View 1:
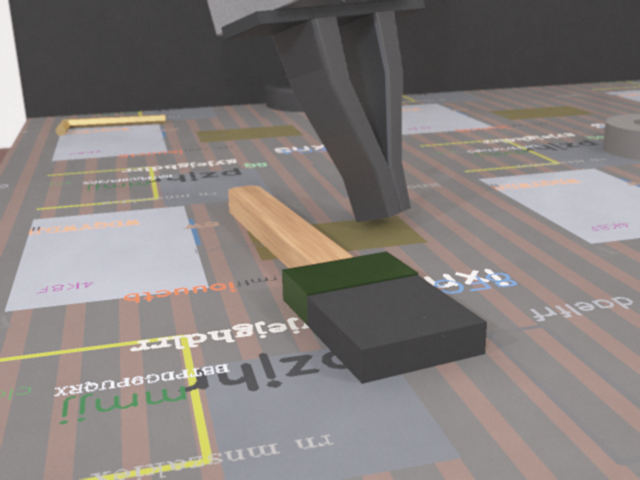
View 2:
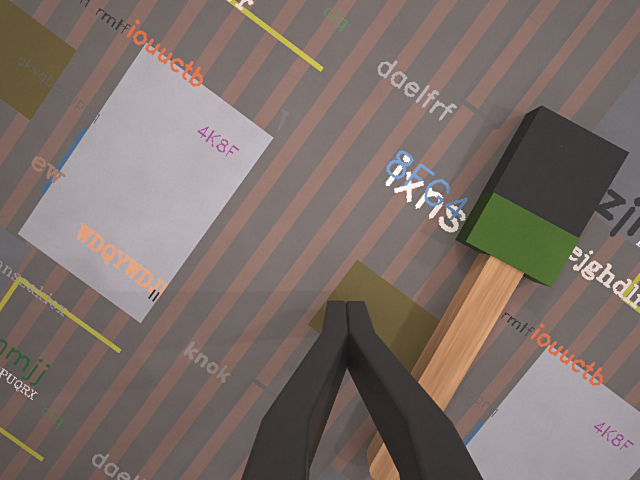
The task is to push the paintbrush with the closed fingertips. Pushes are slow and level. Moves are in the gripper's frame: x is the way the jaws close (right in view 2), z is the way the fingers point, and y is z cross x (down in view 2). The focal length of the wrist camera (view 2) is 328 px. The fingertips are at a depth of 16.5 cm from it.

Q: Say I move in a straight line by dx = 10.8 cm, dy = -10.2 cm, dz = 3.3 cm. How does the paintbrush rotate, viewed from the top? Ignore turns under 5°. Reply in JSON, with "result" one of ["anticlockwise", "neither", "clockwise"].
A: {"result": "clockwise"}

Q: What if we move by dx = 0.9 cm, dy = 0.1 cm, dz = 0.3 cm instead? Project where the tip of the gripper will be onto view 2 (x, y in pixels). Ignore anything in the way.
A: (361, 318)

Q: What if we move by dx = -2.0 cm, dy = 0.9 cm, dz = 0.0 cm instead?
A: (305, 333)

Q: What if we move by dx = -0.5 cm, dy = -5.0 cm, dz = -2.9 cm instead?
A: (339, 251)
